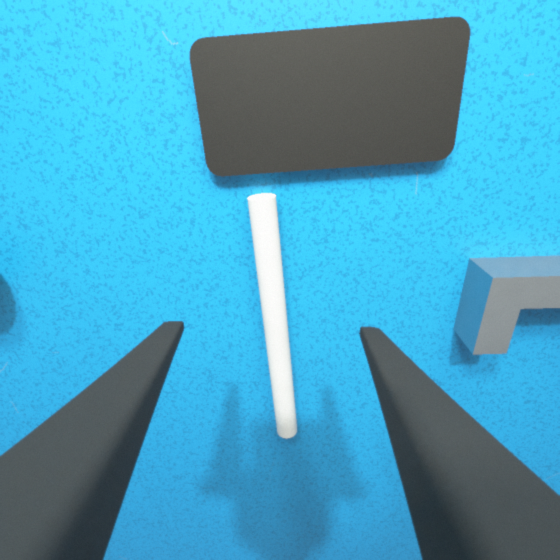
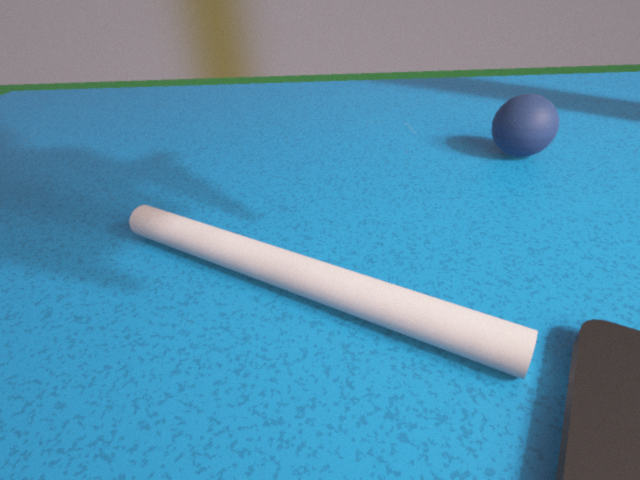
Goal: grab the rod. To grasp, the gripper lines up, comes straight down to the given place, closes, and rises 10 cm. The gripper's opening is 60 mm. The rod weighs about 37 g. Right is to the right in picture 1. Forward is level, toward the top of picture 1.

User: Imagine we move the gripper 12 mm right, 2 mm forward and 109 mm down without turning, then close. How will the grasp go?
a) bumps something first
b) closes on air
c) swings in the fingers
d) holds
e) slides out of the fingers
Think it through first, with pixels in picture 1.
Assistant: Open fingertips: (246, 222) and (344, 226)
Their height above the table: 4 mm
Way in: clear.
The fingers overlap it by 13 mm from their tips.
Width at the pads: 16 mm
Once gripped, the pads press on it head-on.
Weight: about 37 g
Center of mass: (276, 333), 79 mm horizontally from the middle of where it's gripped
The pads can hold that.
Answer: d
